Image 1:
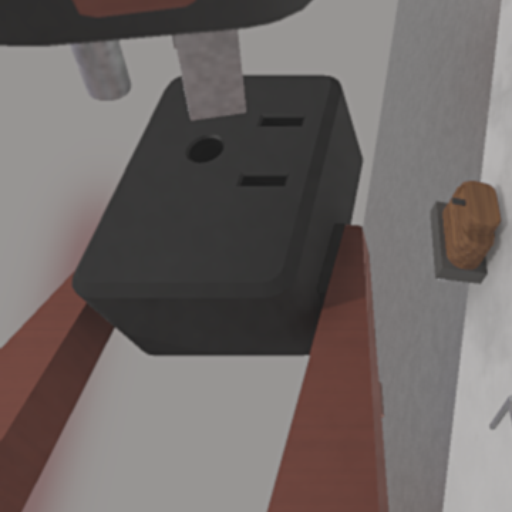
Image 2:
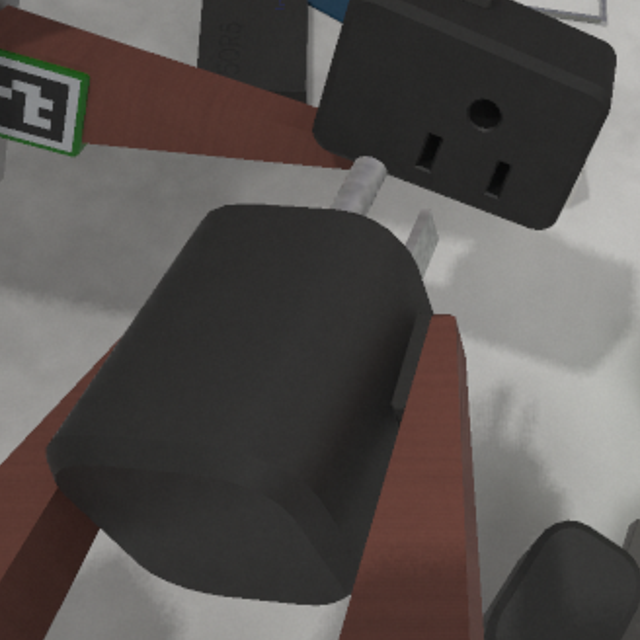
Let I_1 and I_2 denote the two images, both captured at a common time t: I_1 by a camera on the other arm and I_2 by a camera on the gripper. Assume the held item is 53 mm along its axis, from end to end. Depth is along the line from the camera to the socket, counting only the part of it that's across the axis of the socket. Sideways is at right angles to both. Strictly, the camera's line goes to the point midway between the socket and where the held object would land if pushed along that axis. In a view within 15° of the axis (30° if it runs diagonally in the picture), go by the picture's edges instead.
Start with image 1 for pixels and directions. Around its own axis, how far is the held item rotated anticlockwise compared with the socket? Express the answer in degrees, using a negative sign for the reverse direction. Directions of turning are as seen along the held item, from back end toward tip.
25.6
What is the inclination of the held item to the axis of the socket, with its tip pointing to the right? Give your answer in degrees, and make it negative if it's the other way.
-11.9
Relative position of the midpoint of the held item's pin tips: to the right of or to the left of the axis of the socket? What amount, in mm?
4.8 mm left
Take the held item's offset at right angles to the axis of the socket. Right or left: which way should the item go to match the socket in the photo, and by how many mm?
Right, 4.8 mm
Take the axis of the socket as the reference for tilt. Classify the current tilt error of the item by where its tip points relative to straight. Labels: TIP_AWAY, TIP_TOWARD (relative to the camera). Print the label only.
TIP_AWAY
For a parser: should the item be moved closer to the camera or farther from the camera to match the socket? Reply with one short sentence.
It should be moved farther from the camera.
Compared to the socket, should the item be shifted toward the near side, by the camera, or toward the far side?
Toward the far side, 8.0 mm.
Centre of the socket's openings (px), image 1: [241, 148]
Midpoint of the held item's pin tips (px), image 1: [164, 83]
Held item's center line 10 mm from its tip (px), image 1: [149, 20]
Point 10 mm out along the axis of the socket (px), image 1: [218, 105]
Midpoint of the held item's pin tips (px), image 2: [382, 195]
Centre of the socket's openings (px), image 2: [473, 143]
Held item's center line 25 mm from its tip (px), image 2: [315, 331]
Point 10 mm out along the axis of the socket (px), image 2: [461, 171]
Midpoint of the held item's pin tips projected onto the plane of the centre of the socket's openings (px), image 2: [420, 125]
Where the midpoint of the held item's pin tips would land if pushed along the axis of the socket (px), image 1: [229, 194]
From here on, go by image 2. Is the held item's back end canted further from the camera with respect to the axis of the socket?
Yes
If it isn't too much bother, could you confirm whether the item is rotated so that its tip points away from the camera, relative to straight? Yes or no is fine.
No
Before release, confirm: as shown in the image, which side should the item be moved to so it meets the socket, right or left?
Right
